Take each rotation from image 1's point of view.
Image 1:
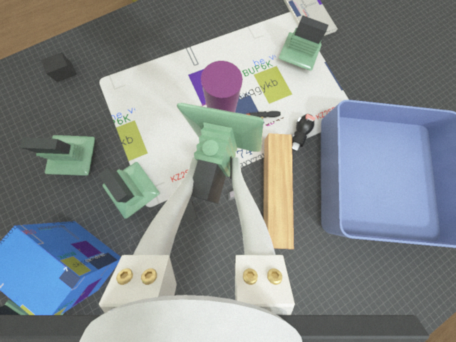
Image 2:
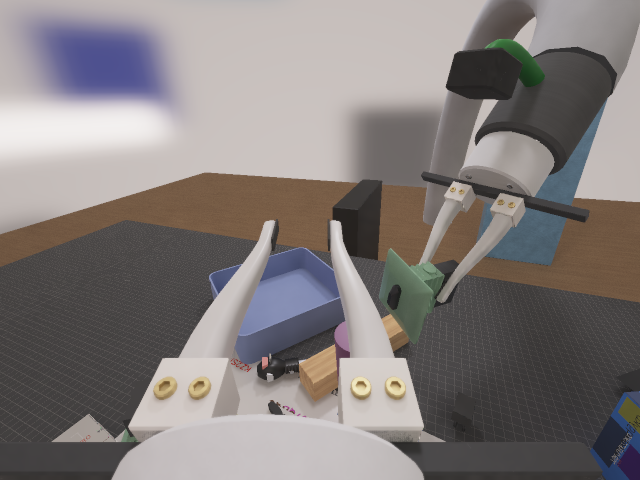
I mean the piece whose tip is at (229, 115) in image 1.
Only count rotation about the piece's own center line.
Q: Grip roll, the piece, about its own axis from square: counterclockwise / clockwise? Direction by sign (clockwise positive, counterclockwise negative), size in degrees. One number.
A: -7
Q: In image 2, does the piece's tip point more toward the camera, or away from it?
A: Toward
